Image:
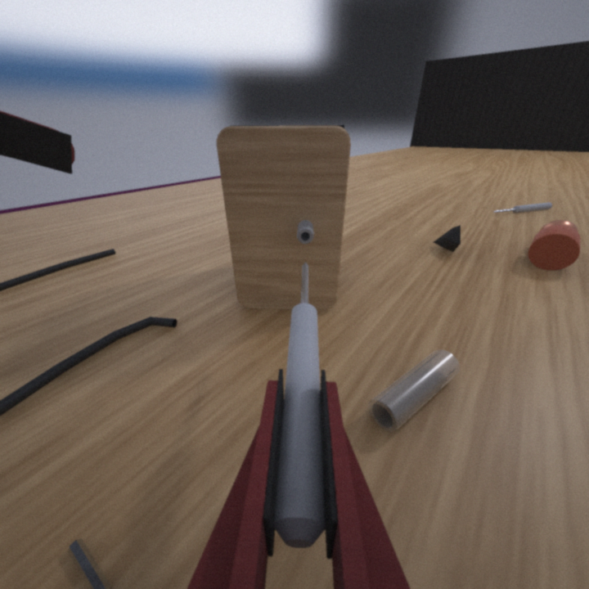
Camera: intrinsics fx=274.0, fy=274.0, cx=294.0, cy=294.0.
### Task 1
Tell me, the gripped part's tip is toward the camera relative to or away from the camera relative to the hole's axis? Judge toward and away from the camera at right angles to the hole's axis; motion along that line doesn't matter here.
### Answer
away

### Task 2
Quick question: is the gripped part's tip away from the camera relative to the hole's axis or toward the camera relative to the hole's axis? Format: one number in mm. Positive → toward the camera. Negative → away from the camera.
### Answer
-8

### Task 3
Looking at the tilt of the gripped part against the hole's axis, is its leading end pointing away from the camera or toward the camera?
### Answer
toward

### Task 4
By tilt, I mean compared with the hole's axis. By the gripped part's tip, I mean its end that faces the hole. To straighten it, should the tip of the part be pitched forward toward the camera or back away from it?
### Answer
The tip should be pitched back away from the camera.
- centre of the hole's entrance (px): (305, 236)
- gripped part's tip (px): (305, 262)
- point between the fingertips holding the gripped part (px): (301, 389)
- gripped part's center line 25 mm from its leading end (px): (304, 295)
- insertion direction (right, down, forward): [0.04, -0.52, 0.85]
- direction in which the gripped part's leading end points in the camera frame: [0.04, -0.56, 0.83]
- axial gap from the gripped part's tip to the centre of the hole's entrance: 10 mm
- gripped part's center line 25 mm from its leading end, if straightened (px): (305, 292)
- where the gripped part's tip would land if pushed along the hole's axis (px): (305, 253)
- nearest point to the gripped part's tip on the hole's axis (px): (305, 244)
